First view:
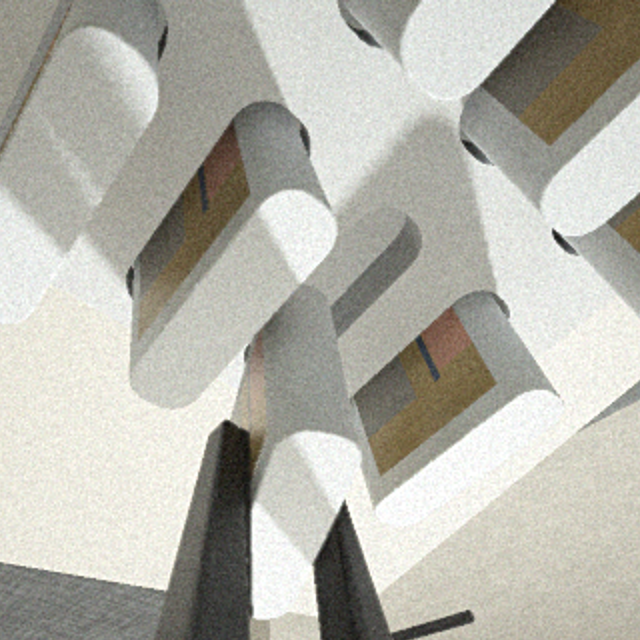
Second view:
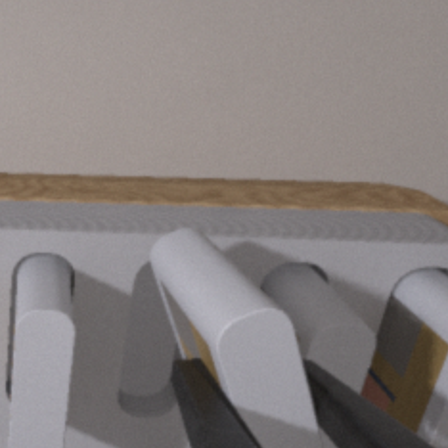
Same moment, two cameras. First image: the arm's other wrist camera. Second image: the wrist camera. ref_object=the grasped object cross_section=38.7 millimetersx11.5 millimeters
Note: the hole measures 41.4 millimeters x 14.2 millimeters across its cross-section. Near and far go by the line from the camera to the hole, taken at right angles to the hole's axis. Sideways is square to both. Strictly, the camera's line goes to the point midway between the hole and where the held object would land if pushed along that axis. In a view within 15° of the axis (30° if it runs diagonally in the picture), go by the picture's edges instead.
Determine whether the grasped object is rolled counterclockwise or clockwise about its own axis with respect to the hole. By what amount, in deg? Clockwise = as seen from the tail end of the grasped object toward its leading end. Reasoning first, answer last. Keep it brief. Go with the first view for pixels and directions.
Across its leading end, its midline runs from (242, 373) to (302, 385)
Matched to the hole, that would run from (248, 363) to (296, 395)
So it's rolled about 25° counterclockwise
Answer: 25 degrees counterclockwise
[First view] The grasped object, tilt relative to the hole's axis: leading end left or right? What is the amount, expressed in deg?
4 degrees right
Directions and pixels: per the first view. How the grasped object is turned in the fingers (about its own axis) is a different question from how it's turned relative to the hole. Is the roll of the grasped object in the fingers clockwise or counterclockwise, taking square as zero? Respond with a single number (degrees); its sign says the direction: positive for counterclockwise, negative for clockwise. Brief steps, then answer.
Across its leading end, its midline runs from (242, 373) to (302, 385)
Square in the fingers, that would run from (248, 363) to (296, 395)
So it's rolled about 25° counterclockwise
Answer: 25
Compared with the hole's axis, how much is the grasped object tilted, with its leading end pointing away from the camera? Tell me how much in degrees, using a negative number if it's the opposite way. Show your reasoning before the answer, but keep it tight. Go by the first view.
Leading end at (272, 379)
30 mm back along its center line: (280, 492)
If it were straight, that would be at (297, 501)
The difference has a component of 11.7 px closer to the camera
At about 4.4 px/mm, that's 11.7 / 4.4 = 2.7 mm
Its tail end leans asin(2.7 / 30) = 5° that way, so its leading end points farther from the camera
Answer: 5
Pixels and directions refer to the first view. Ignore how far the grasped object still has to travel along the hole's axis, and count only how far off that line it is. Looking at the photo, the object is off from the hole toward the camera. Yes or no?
No
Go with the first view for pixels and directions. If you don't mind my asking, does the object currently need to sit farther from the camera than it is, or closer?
closer
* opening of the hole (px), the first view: (327, 304)
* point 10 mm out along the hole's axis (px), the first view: (337, 334)
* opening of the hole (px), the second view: (156, 342)
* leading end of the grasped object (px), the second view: (198, 313)
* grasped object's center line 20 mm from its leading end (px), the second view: (232, 358)
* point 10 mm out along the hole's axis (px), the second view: (163, 362)
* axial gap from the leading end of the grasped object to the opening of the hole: 12.5 mm
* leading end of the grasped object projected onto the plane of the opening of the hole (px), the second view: (186, 290)
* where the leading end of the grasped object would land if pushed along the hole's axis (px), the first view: (264, 340)
